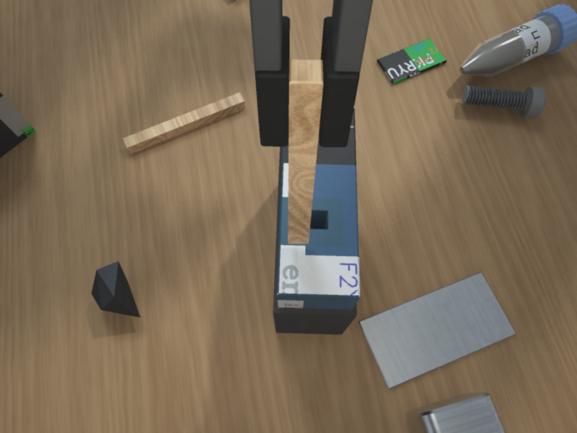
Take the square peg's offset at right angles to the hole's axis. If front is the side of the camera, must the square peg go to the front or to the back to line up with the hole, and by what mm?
To the back, 10.3 mm.
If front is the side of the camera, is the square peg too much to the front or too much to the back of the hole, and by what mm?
Too much to the front, 10.3 mm.
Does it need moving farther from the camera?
Yes.
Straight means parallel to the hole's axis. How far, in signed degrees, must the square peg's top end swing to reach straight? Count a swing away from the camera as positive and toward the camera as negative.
-8°
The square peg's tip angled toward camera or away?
toward
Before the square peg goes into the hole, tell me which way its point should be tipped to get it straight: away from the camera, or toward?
Away
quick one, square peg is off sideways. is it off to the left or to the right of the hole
to the left
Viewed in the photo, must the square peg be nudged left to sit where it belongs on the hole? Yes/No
No
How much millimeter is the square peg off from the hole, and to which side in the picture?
6.6 mm to the left
